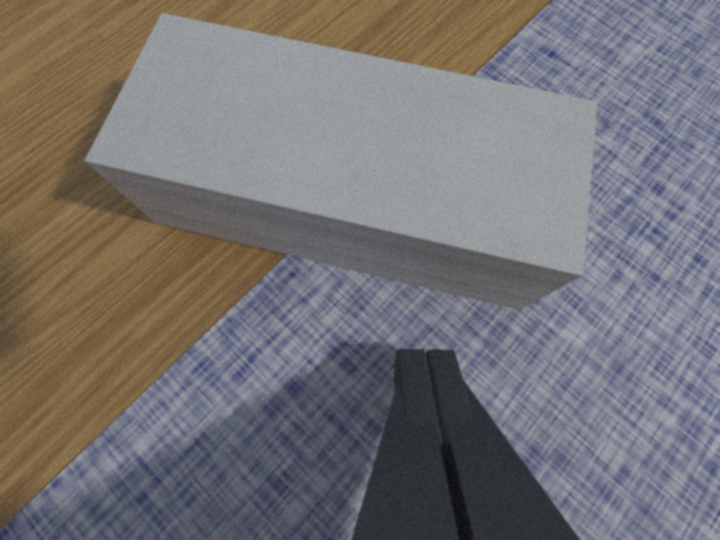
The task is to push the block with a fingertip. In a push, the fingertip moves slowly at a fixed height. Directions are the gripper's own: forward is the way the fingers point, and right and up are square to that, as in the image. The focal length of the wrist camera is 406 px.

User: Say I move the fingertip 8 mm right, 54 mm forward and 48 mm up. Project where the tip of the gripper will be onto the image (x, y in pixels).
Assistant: [438, 145]

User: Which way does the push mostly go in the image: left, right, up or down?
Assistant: up

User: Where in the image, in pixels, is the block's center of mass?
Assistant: [350, 169]

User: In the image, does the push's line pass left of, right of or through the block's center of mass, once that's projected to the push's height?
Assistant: Right of it

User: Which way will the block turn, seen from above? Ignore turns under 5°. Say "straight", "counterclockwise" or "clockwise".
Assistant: counterclockwise
